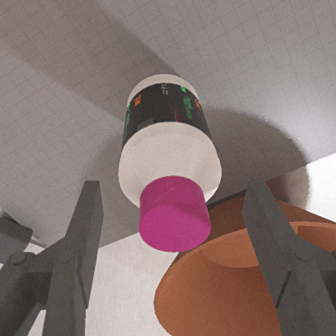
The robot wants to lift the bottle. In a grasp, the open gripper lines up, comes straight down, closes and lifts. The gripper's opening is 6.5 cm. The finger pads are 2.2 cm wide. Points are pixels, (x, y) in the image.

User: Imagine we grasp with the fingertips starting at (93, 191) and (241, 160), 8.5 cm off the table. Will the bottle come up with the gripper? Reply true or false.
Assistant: true
